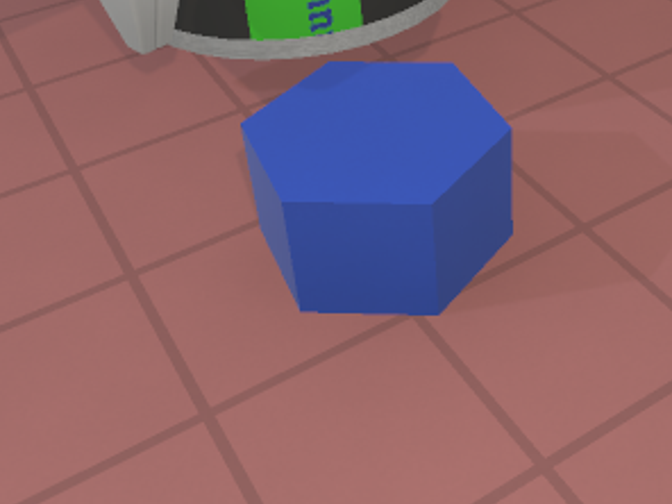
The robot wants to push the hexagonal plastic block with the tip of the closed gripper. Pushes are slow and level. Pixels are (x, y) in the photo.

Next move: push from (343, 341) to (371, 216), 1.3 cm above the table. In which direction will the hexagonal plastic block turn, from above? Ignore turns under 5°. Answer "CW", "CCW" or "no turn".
no turn
